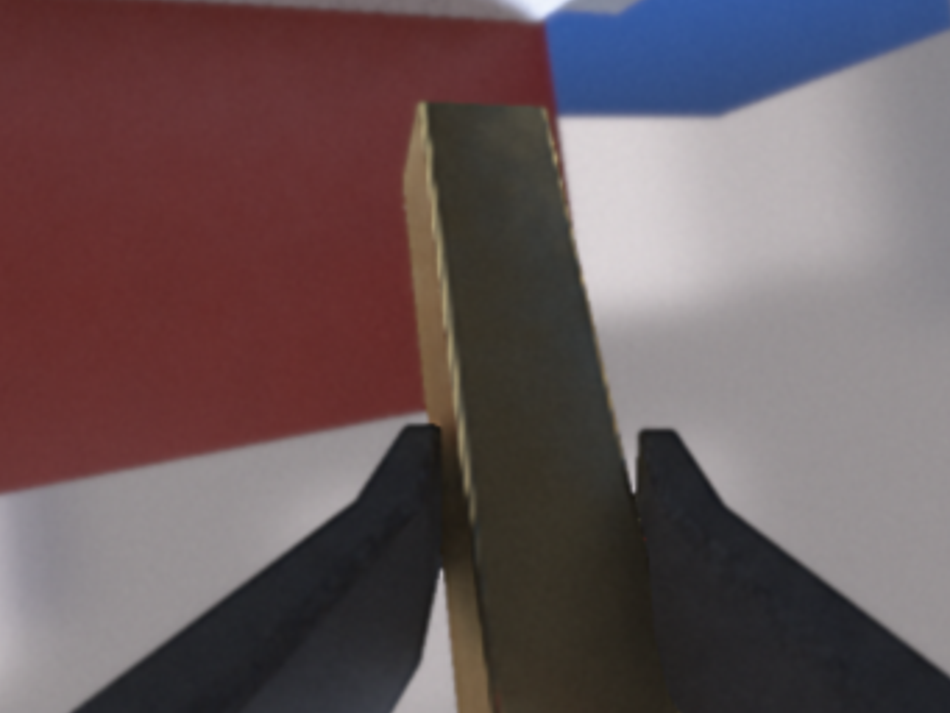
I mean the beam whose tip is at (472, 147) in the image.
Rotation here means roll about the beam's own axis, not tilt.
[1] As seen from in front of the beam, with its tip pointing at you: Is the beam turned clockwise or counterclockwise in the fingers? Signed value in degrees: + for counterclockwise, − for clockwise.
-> +14
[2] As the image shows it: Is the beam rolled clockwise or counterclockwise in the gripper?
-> clockwise
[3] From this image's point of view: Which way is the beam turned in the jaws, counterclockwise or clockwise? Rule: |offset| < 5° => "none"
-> clockwise
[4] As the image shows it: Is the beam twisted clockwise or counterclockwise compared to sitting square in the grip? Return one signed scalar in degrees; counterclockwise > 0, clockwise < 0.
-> -14
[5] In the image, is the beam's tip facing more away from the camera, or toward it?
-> away
